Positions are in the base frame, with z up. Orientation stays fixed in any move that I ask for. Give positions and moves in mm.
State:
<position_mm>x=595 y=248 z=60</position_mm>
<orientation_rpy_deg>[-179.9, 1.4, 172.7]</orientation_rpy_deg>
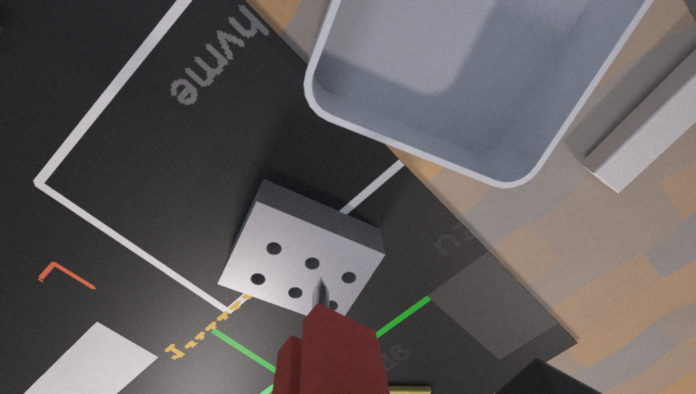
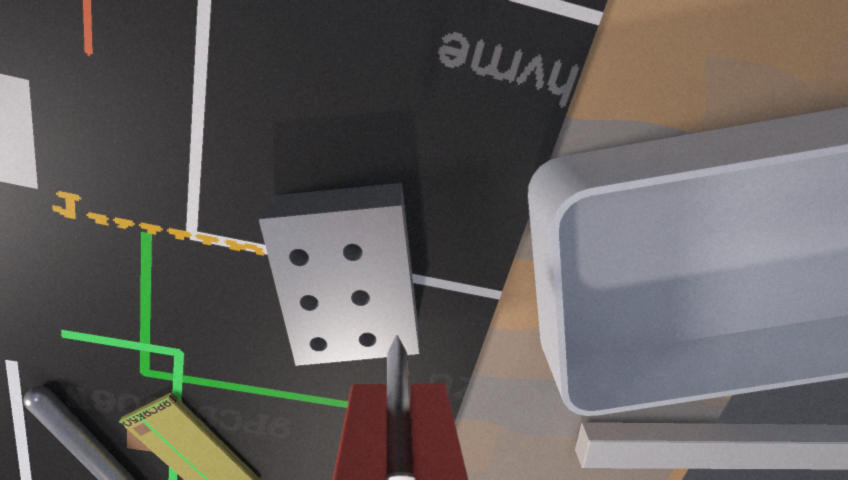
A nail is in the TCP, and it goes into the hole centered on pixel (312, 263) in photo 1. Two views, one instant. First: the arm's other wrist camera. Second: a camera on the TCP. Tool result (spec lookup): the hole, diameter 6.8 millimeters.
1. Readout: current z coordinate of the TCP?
60
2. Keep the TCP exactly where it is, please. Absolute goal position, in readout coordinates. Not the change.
x=595 y=248 z=60
